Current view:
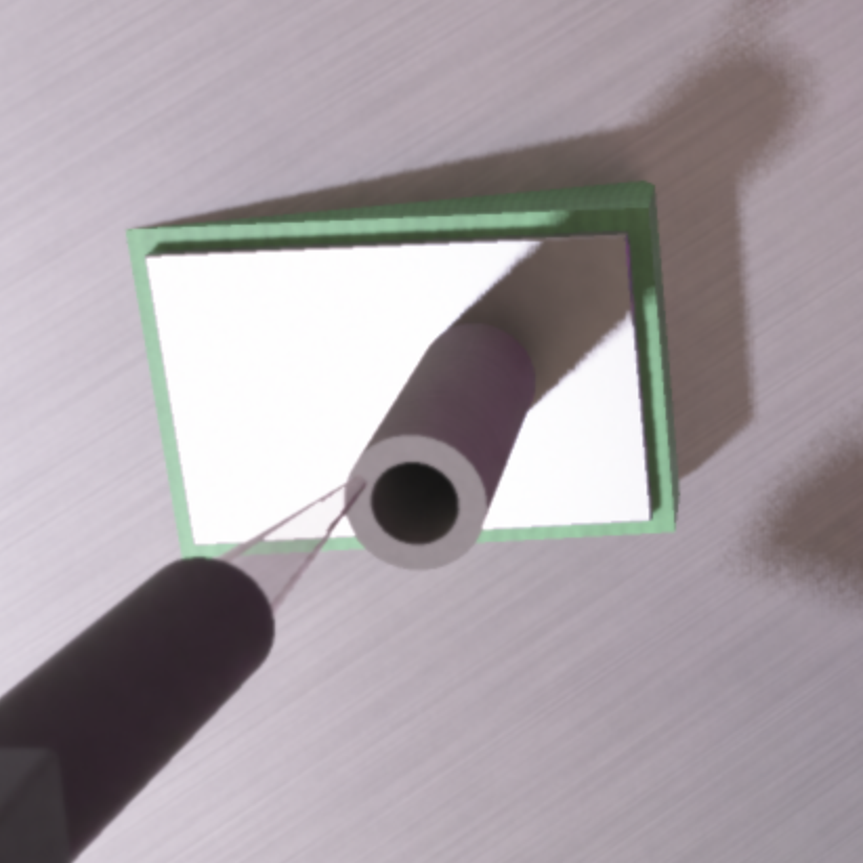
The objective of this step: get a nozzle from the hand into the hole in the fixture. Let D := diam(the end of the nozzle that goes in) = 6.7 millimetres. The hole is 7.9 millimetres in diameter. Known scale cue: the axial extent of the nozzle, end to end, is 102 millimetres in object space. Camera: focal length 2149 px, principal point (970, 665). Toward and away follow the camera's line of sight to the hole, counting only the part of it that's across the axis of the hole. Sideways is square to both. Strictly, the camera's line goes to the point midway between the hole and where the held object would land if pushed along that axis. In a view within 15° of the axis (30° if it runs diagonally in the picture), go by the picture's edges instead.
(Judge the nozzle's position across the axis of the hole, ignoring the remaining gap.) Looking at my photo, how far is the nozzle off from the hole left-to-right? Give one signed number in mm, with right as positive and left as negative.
-5 mm

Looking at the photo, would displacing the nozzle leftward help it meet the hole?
No

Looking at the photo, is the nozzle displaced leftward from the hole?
Yes

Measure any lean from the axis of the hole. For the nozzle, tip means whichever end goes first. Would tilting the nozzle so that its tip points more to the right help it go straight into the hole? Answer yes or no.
no

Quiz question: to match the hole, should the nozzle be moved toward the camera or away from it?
Away from it
